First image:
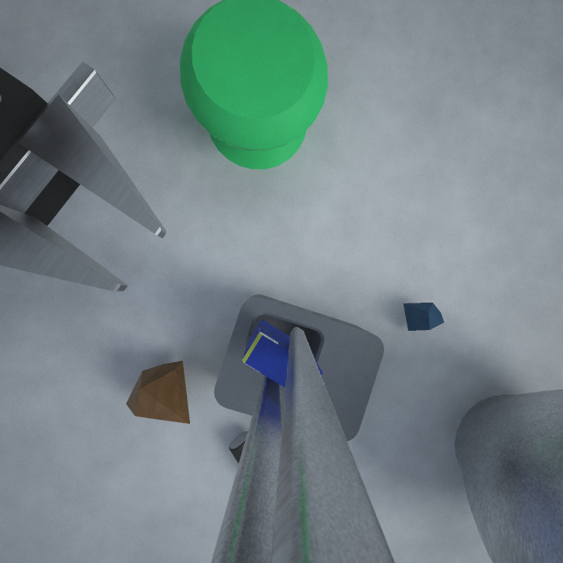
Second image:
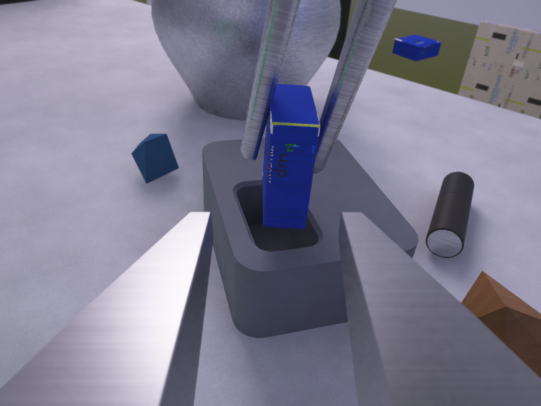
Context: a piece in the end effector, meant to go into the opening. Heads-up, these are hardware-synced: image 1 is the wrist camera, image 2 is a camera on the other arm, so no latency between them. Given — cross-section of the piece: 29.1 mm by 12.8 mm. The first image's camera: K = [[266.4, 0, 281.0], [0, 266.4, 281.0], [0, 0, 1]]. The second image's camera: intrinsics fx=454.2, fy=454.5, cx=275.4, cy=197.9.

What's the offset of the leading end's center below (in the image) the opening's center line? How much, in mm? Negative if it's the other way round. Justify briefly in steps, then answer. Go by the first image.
Leading end at (279, 344), opening at (285, 341)
Gap along the axis ≈ 6.3 mm
Pushed straight in, it lands at (279, 341)
Its miss has a component of 0.1 px down in the image
Scale that way ≈ 1.89 px/mm
Offset = 0.1 / 1.89 = 0.1 mm
Answer: 0.1

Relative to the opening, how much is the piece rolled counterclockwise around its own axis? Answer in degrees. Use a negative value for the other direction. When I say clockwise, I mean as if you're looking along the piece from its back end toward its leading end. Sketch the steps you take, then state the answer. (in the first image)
Across its leading end, its midline runs from (255, 329) to (303, 359)
Matched to the opening, that would run from (252, 336) to (306, 353)
So it's rolled about 14° clockwise
Answer: -14

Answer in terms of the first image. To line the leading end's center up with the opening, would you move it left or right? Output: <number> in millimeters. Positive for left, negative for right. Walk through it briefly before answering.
Leading end at (279, 344), opening at (285, 341)
Gap along the axis ≈ 6.3 mm
Pushed straight in, it lands at (279, 341)
Its miss has a component of 6.2 px left
Scale that way ≈ 1.89 px/mm
Offset = 6.2 / 1.89 = 3.3 mm
Answer: -3.3
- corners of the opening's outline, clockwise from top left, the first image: (257, 312), (324, 333), (312, 370), (245, 349)
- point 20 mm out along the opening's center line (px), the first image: (288, 351)
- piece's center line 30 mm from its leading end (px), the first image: (282, 363)
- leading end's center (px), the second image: (282, 200)
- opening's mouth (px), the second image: (275, 210)
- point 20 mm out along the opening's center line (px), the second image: (279, 158)
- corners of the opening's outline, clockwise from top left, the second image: (233, 184), (288, 179), (323, 241), (259, 250)
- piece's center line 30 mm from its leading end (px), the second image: (291, 114)
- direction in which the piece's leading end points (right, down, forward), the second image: [-0.08, 0.82, 0.57]
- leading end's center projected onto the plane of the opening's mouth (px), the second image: (281, 215)

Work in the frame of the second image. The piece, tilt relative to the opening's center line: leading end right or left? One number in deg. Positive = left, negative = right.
1

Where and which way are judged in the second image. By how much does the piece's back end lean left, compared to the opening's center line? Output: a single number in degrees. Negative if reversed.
-1
